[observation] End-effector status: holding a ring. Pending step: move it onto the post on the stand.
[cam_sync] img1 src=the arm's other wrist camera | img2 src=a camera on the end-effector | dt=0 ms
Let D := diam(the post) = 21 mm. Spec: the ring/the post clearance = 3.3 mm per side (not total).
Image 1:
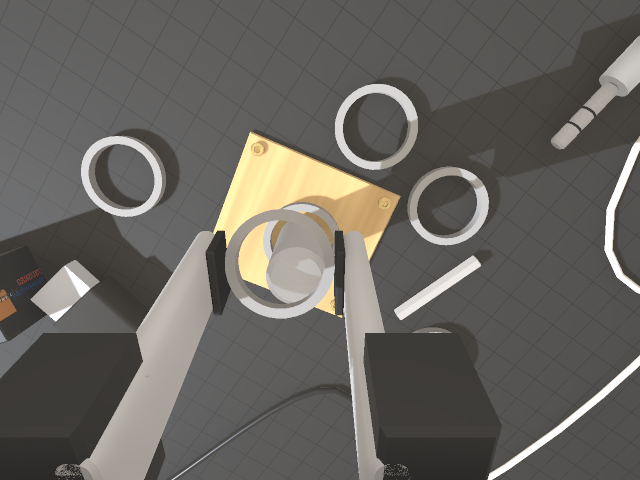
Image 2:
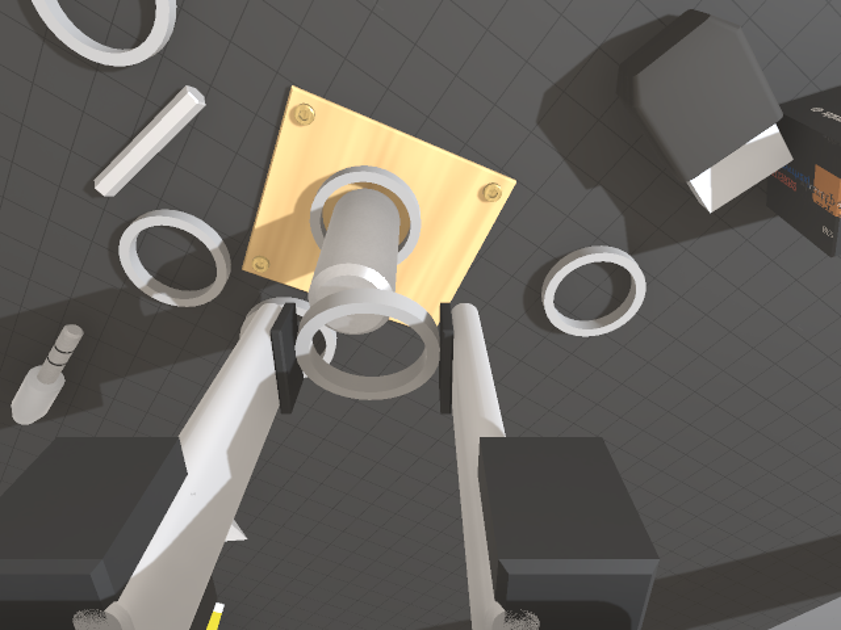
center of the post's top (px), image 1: (296, 278)
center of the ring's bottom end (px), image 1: (281, 262)
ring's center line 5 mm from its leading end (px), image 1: (279, 265)
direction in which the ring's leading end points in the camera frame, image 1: [0.02, -0.13, 0.99]
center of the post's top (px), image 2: (350, 305)
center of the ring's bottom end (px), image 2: (369, 340)
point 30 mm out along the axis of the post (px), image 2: (334, 391)
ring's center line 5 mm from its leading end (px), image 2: (368, 355)
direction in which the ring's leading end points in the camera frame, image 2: [-0.02, -0.69, 0.72]
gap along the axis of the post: 4.2 mm
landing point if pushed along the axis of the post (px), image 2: (370, 329)
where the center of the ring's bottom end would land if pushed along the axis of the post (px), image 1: (282, 258)
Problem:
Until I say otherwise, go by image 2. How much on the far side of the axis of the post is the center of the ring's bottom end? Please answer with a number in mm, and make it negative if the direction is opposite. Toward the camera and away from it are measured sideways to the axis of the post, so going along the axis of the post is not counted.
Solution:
6.4
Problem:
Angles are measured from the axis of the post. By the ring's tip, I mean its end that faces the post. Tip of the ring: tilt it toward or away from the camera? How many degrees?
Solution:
Away, 8.0°
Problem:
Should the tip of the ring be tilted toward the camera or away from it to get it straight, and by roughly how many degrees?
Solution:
Away from the camera, 8.0°
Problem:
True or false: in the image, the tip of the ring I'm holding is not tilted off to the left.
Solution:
False
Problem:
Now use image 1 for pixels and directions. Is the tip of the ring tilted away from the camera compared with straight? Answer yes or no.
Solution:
yes
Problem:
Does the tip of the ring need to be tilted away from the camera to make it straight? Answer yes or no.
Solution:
no
